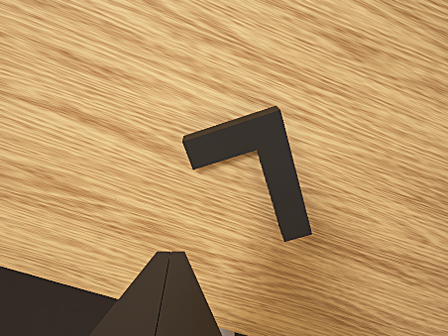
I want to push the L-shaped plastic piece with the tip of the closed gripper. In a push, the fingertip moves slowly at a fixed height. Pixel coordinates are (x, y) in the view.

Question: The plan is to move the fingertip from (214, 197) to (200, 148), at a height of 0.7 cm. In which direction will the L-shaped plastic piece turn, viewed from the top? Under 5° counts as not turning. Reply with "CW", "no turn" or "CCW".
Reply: CW
